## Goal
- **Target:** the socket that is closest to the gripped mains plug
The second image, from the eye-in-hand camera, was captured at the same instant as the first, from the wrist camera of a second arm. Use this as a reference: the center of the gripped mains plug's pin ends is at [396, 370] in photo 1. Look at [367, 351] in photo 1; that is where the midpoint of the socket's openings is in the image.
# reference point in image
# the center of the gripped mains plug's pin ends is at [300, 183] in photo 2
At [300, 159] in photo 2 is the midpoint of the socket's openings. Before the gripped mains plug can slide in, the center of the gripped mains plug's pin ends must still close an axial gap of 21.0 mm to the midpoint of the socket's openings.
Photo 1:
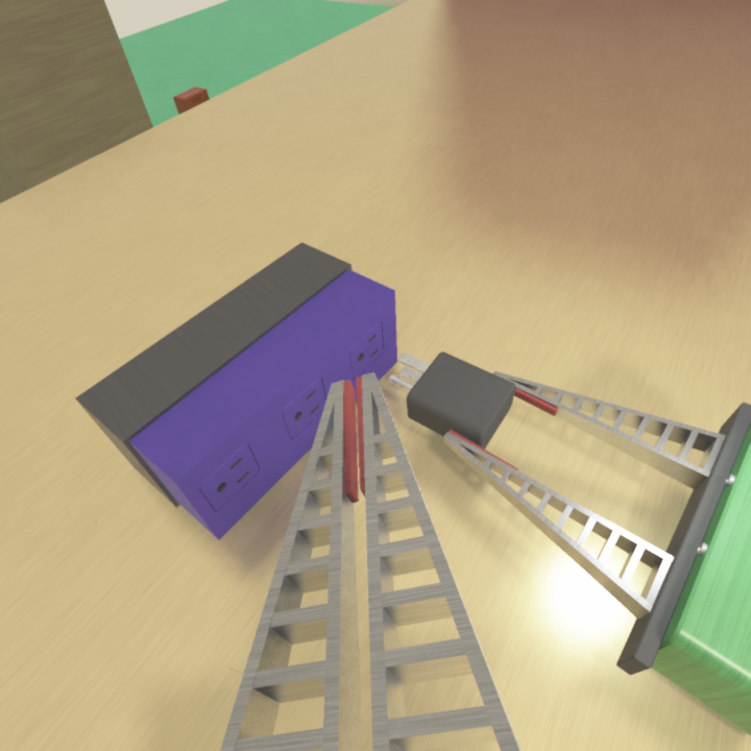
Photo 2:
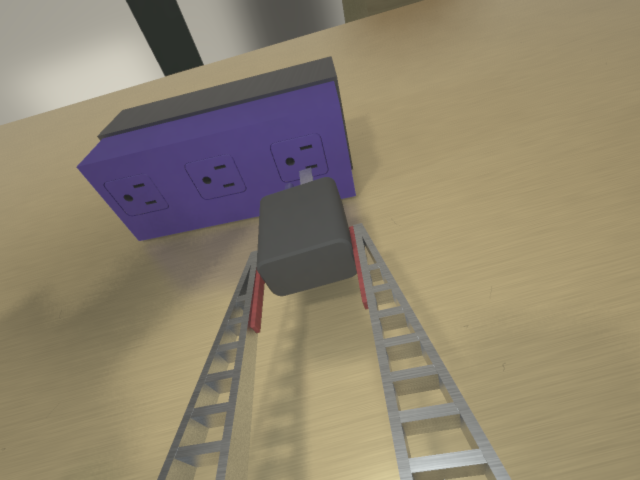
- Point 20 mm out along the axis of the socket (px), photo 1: [395, 366]
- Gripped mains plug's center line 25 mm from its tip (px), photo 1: [434, 389]
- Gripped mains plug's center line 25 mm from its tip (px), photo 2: [303, 212]
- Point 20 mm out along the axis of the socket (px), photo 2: [300, 178]
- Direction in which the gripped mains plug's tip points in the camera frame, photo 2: [-0.10, -0.67, 0.73]
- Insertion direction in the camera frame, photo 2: [-0.05, -0.68, 0.73]
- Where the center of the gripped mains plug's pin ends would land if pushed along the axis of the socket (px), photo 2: [299, 162]
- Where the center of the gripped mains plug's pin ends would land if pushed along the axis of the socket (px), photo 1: [366, 354]

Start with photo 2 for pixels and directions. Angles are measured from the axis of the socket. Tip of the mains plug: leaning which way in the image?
Left

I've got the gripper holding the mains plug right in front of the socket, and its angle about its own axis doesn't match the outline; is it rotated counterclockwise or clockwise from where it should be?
It's rotated 5° counterclockwise from where it should be.

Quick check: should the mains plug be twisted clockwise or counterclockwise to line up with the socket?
clockwise

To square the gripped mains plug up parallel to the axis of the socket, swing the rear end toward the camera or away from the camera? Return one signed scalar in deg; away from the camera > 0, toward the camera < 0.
1

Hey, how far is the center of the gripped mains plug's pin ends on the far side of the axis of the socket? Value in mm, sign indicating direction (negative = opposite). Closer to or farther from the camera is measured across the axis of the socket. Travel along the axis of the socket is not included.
2

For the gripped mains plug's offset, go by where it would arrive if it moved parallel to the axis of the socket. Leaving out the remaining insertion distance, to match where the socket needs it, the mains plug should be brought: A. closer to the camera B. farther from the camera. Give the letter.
A
